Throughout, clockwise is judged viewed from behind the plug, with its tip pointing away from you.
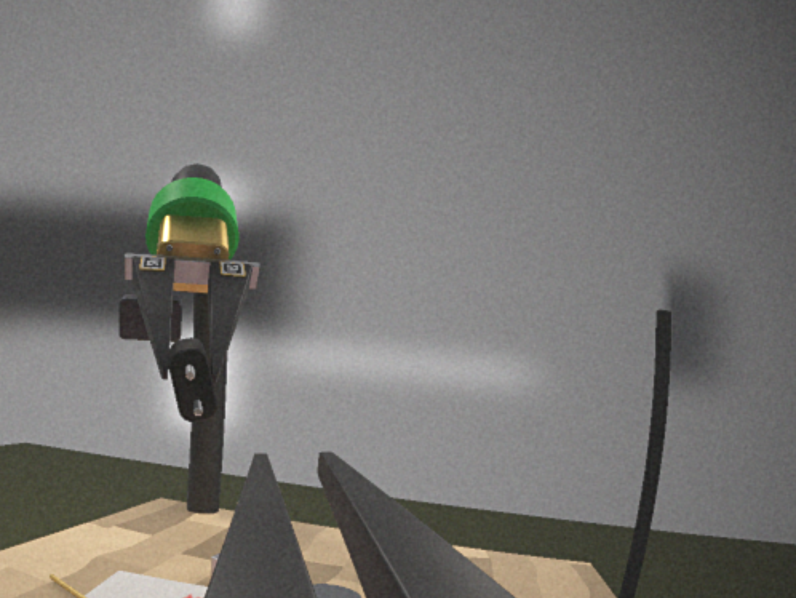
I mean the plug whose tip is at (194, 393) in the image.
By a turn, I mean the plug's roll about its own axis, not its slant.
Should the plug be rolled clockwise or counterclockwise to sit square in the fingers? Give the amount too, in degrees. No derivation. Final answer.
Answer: counterclockwise, 16 degrees
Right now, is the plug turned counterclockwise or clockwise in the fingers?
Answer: clockwise
